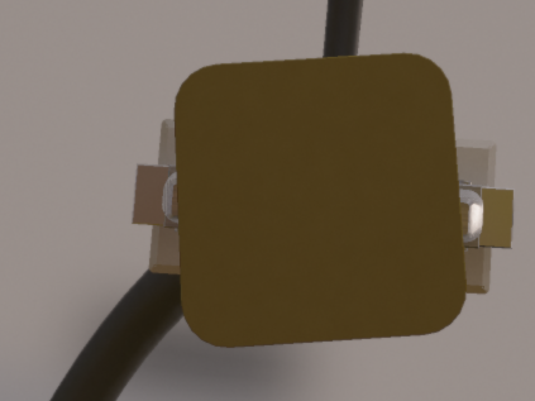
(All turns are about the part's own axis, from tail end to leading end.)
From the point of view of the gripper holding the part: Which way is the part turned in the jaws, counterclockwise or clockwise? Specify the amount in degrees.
Clockwise, 7.3°
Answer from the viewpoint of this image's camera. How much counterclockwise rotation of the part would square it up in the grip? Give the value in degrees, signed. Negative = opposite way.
-7.3
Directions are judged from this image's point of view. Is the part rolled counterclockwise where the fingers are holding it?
Yes
